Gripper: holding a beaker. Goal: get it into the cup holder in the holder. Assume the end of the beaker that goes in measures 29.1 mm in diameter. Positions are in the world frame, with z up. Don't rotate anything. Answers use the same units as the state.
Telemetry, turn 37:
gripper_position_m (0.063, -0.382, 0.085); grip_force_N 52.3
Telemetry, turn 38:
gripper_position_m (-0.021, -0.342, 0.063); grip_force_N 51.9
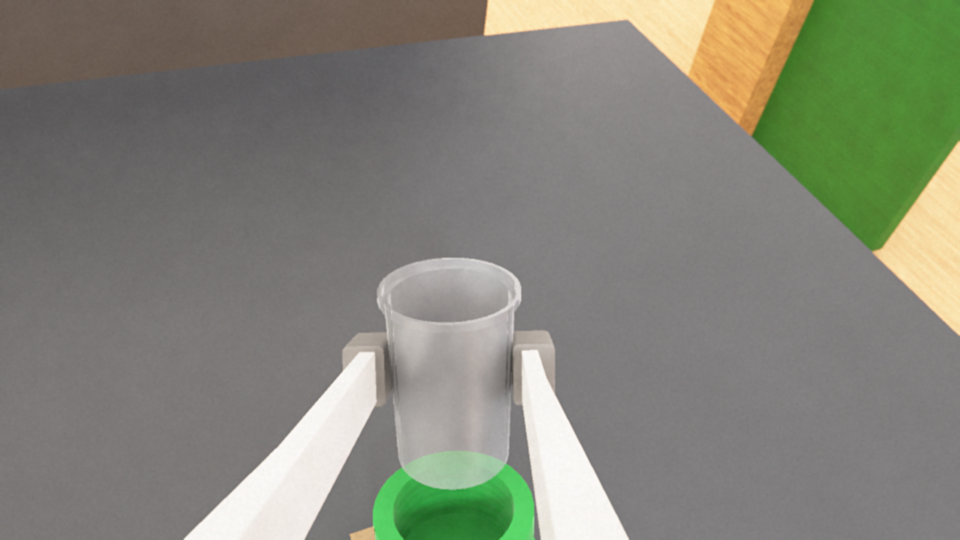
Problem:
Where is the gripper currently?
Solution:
(-0.021, -0.342, 0.063)
